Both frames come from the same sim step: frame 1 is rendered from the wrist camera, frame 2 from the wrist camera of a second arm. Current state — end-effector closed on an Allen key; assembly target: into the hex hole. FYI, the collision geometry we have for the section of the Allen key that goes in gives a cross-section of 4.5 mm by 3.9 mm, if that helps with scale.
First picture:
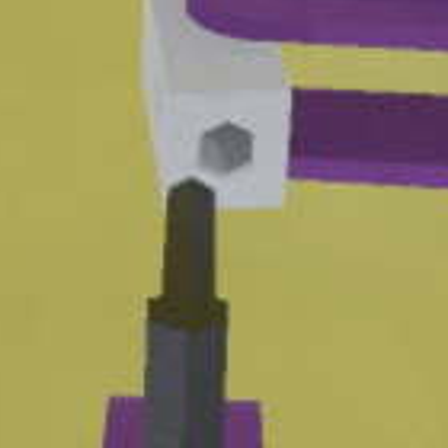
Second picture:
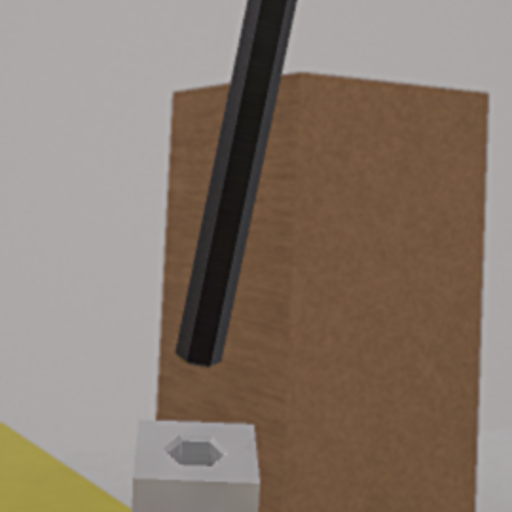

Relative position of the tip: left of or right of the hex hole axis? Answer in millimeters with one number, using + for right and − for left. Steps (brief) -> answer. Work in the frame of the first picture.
Tip at (191, 201), hex hole at (227, 150)
Gap along the axis ≈ 7.3 mm
Pushed straight in, it lands at (182, 153)
Its miss has a component of 45.0 px left
Scale that way ≈ 11.76 px/mm
Offset = 45.0 / 11.76 = 3.8 mm
So: -3.8
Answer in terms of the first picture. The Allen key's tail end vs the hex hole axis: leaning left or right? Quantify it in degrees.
5° left
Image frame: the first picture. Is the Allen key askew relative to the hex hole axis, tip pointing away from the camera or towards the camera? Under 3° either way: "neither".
away
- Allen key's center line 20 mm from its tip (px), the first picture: (187, 319)
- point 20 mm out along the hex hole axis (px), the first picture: (261, 292)
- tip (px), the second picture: (197, 360)
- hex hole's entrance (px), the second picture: (196, 450)
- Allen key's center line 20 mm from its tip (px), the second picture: (240, 155)
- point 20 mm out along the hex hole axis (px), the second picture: (206, 248)
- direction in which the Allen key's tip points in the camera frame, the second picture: [-0.20, 0.97, 0.11]
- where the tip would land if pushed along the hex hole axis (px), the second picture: (194, 429)
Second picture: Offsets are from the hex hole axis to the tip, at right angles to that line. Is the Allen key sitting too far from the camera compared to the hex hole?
Yes
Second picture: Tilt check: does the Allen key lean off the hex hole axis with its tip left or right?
left
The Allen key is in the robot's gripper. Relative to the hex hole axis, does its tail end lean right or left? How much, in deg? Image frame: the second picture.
9° right
